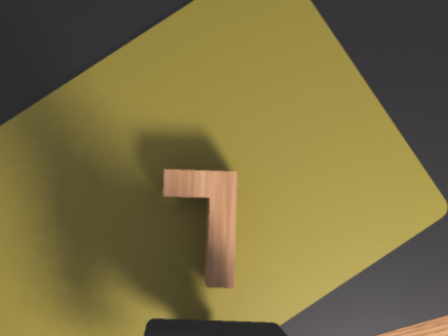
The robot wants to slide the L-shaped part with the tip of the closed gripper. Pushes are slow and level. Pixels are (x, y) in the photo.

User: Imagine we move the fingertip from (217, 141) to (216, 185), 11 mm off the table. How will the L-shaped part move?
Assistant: It slides along with almost no turn.
